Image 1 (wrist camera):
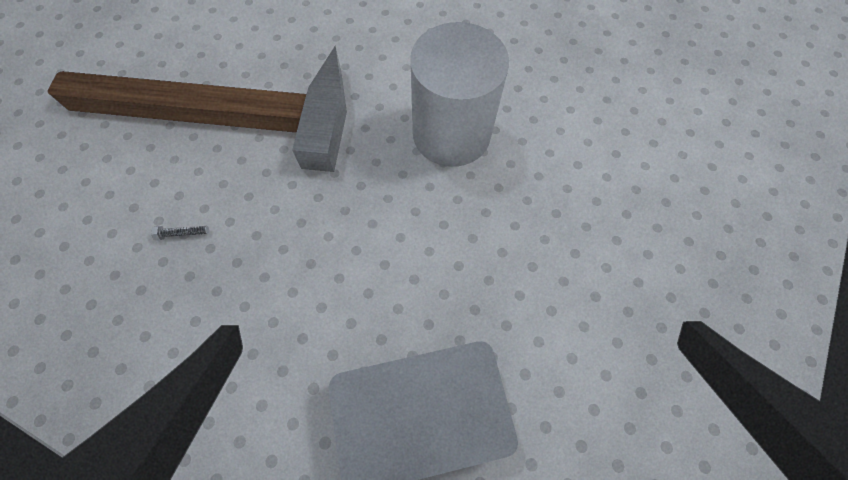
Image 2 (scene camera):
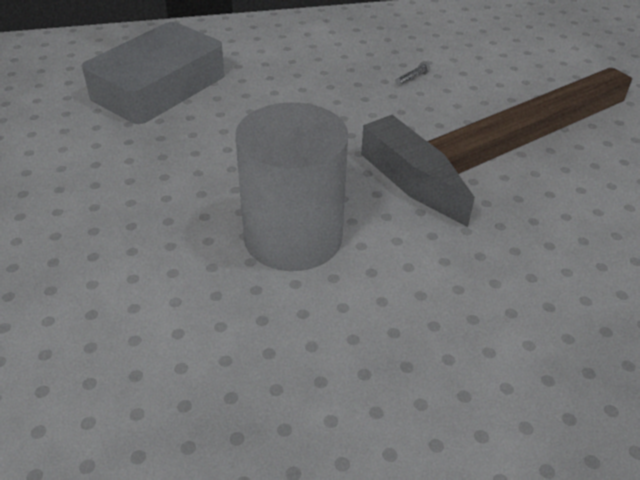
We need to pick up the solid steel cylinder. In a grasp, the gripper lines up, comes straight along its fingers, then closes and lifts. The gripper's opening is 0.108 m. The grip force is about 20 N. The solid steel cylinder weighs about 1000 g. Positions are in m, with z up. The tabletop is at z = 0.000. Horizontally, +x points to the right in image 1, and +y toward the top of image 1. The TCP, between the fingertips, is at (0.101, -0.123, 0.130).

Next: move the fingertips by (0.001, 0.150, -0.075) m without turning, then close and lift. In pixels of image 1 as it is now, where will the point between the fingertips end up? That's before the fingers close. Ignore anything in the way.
(442, 71)

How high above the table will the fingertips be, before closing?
0.055 m

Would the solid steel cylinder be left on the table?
No

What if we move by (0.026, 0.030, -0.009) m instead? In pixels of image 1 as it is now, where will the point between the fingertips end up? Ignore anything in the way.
(545, 235)
